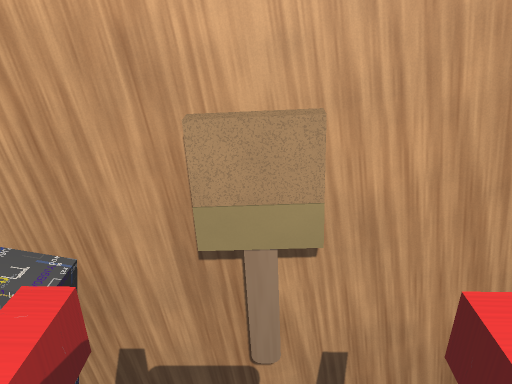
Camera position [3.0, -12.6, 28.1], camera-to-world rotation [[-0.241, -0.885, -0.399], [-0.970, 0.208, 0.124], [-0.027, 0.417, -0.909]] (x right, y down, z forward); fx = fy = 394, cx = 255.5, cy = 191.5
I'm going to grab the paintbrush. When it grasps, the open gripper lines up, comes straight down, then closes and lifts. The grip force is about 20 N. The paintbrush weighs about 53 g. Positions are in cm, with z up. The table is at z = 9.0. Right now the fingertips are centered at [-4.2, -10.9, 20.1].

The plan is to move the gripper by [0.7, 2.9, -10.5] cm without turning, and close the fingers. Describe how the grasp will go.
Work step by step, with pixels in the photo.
Open fingertips: [114, 172] and [303, 172]
Their height above the table: 0.5 cm
Way in: a finger hits the paintbrush at [306, 157].
Answer: A finger hits the paintbrush on the way in.

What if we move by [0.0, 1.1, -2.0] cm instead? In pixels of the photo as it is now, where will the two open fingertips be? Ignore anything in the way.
[79, 279] and [385, 282]
